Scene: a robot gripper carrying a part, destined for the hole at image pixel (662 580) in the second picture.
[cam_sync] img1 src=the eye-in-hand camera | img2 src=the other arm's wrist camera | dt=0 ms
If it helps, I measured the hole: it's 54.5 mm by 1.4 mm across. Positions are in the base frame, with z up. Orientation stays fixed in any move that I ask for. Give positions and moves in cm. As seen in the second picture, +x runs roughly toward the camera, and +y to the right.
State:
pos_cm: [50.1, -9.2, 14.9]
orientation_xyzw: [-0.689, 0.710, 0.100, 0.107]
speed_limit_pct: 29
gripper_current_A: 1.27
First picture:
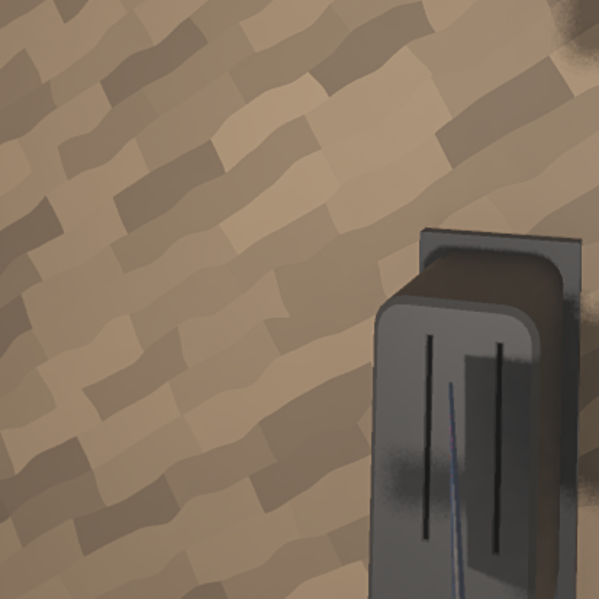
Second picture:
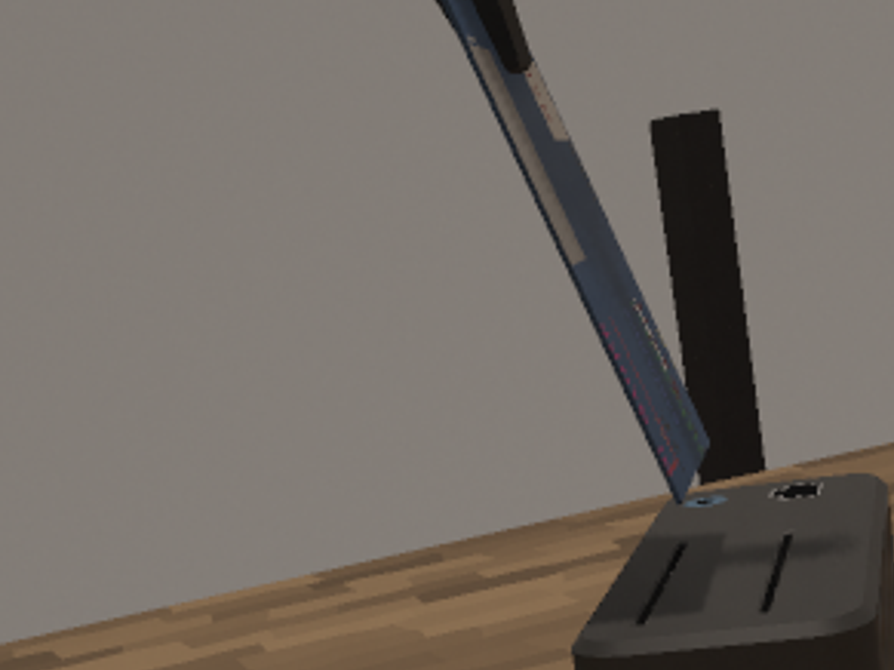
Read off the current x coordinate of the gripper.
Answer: 50.1 cm

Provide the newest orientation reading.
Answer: [-0.689, 0.710, 0.100, 0.107]

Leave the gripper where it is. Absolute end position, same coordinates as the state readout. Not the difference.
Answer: [50.1, -9.2, 14.9]
